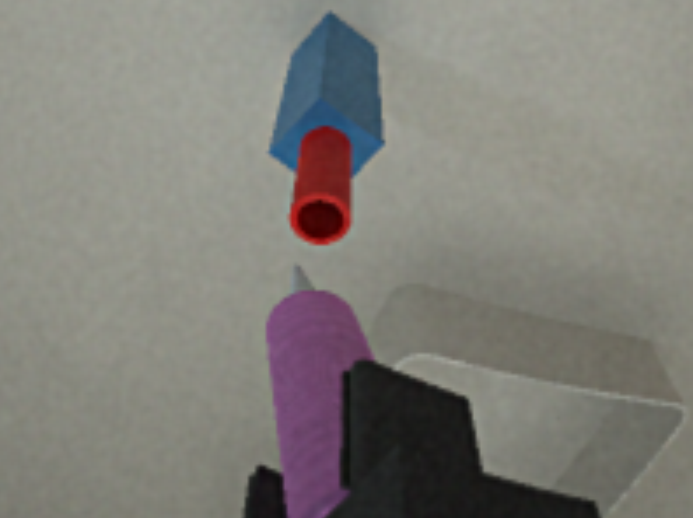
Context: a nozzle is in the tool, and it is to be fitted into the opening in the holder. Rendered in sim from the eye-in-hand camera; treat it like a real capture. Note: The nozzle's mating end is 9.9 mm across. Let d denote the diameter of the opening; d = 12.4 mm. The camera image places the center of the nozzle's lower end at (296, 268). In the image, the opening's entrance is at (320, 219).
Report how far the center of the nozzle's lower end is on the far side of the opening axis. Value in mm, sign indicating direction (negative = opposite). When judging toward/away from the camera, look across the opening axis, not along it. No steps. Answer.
+1.4
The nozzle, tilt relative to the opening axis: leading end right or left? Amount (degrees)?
left, 6°
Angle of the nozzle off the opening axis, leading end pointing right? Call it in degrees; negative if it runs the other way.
-6
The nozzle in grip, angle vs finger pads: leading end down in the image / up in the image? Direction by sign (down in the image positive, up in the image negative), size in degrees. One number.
+18
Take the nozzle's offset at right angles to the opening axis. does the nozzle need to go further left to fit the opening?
no
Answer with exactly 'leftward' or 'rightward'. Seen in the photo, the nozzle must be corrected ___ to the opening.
rightward
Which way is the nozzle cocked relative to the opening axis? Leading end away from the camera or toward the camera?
away
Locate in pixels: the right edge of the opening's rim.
(343, 222)
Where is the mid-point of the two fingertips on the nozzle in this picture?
(355, 443)
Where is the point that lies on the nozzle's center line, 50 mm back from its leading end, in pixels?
(316, 344)
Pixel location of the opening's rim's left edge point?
(296, 217)
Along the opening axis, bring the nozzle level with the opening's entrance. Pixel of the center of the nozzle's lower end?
(302, 222)
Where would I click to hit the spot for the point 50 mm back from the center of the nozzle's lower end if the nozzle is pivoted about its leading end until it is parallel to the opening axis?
(279, 404)
